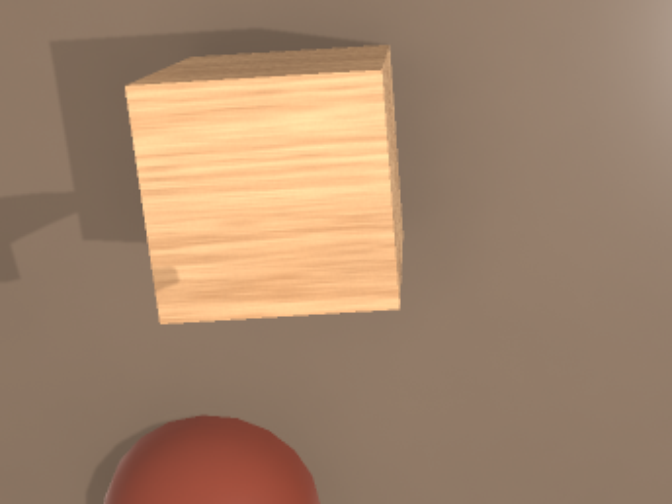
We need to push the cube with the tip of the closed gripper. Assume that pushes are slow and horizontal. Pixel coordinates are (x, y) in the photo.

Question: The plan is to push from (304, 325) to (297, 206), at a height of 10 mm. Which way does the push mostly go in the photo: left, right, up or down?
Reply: up

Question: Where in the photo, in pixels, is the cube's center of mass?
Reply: (285, 171)

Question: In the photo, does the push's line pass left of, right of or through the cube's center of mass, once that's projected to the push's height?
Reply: Through it

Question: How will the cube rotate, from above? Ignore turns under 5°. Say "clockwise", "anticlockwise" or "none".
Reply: none
